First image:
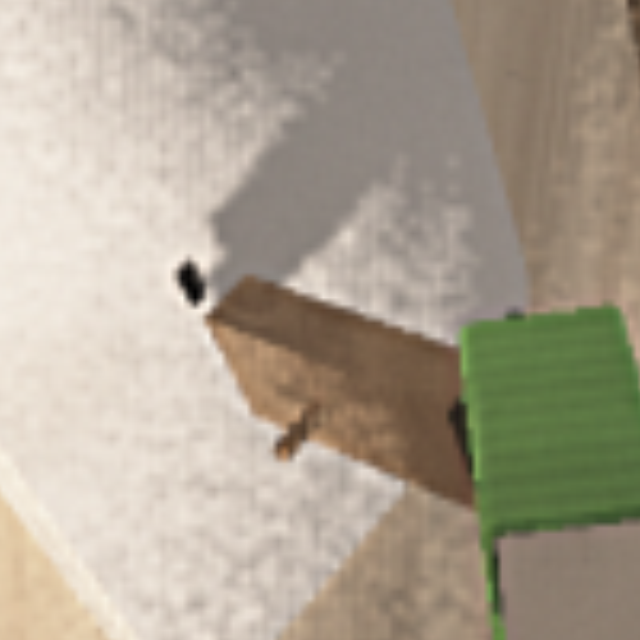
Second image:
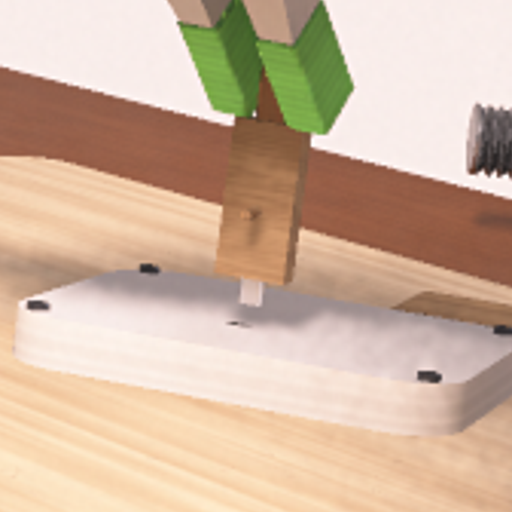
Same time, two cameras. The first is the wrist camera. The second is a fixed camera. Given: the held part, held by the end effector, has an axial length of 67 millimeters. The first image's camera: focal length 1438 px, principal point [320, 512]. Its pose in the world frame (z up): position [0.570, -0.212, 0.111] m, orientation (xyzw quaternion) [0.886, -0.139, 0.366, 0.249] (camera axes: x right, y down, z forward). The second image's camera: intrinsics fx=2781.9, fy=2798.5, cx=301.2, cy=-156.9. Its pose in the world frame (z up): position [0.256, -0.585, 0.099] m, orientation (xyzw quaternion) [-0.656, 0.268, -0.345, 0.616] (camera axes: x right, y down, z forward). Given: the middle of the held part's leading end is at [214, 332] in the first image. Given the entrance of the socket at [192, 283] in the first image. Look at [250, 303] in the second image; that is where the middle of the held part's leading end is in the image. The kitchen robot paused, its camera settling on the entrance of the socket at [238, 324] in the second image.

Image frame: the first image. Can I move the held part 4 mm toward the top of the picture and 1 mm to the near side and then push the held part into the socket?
Yes. It's already straight, so go ahead.
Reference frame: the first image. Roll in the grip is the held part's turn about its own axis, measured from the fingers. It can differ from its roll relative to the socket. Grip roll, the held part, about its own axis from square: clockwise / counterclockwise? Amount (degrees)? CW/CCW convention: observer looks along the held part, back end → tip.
Hard to tell from this view: probably between 14.0° clockwise and 20.0° counterclockwise. I'd look again from closer, or from another side.
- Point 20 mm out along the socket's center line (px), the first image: [341, 338]
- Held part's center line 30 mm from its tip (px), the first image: [457, 428]
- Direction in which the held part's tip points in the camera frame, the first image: [-0.72, -0.34, 0.60]
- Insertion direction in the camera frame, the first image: [-0.72, -0.34, 0.61]
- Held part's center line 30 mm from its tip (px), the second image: [271, 138]
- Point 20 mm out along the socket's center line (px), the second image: [251, 215]
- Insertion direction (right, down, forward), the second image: [-0.12, 0.99, 0.00]
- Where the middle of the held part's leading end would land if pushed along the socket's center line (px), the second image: [247, 328]
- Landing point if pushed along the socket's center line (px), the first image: [183, 320]
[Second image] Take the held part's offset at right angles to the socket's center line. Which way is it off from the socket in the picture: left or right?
Right
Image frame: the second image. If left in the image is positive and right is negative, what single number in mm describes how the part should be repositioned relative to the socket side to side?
+2 mm
